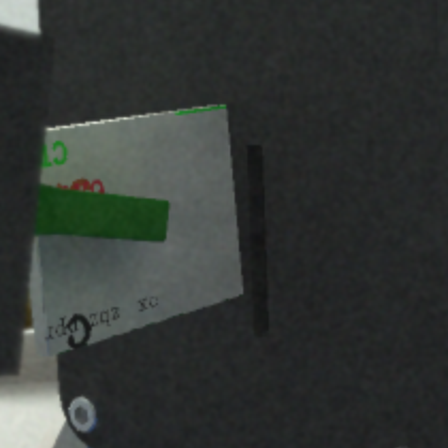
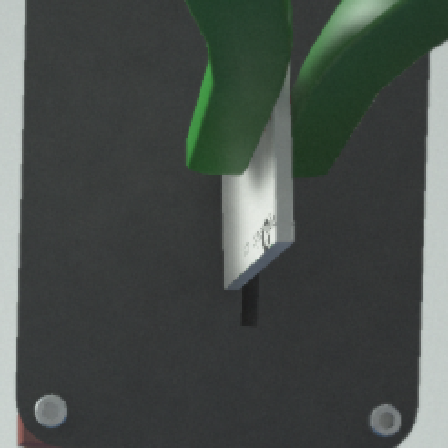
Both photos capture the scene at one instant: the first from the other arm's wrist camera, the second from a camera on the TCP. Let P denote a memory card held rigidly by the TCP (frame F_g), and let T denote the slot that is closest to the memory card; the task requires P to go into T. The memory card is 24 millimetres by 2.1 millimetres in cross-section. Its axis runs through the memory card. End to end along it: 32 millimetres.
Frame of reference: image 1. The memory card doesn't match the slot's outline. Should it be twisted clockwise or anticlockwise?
clockwise

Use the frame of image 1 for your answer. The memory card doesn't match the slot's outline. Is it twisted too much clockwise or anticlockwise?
anticlockwise

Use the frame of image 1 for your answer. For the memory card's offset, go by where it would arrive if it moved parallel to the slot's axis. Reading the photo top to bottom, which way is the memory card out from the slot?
Toward the top

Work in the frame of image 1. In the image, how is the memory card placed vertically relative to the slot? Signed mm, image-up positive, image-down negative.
+5.9 mm

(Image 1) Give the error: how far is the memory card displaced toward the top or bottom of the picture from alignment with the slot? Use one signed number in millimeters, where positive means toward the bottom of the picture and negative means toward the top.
-5.9 mm

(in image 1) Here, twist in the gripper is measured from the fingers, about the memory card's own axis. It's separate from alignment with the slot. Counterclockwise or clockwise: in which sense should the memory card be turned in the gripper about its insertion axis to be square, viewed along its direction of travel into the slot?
Clockwise

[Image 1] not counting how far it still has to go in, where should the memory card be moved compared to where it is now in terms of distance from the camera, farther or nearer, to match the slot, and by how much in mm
nearer, 2.3 mm

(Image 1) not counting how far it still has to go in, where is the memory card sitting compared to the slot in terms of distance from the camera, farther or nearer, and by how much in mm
farther, 2.3 mm

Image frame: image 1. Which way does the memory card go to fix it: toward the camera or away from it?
Toward the camera, 2.3 mm.

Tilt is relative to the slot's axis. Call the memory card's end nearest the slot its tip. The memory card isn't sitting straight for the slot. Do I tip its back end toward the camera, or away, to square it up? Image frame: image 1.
Toward
